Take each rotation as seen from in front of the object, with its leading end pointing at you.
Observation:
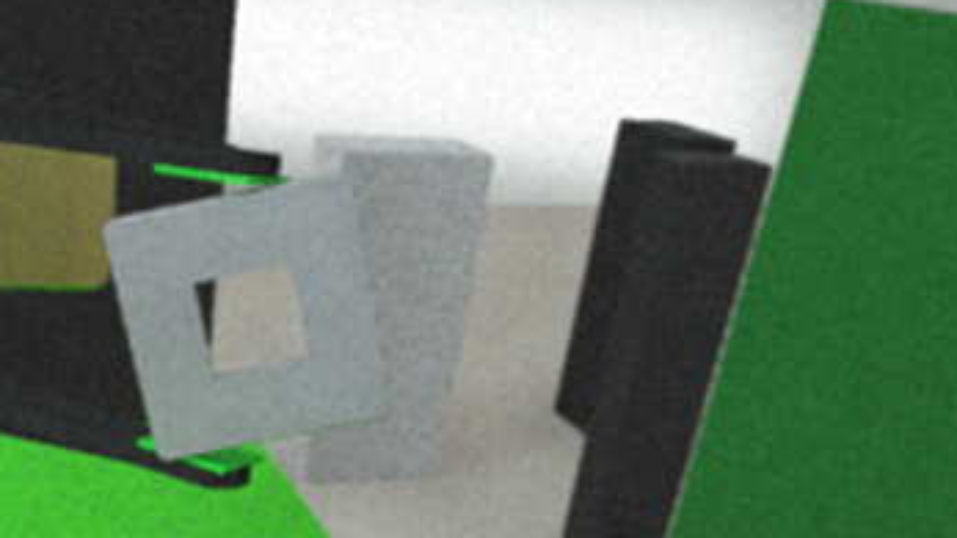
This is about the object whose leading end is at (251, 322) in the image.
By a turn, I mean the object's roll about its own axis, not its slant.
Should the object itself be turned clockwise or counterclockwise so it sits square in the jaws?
clockwise
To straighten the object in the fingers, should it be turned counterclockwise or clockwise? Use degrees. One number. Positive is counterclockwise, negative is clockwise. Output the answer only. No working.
-17.1
